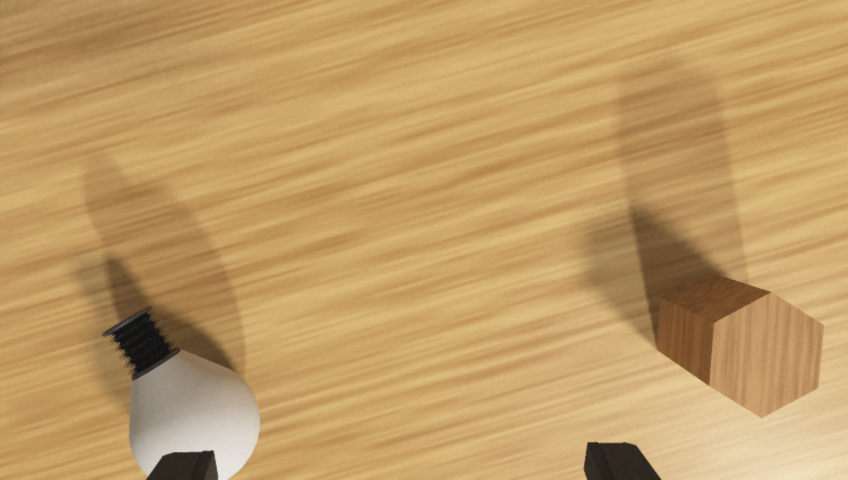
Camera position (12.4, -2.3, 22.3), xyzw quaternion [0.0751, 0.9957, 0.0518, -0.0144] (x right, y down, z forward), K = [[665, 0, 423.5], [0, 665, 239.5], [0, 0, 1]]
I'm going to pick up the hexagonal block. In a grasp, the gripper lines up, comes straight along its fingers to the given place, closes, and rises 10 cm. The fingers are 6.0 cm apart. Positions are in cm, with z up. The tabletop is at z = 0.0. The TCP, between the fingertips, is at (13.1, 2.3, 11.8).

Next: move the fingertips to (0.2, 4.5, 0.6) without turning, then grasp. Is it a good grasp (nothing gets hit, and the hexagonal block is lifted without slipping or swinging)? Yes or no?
No
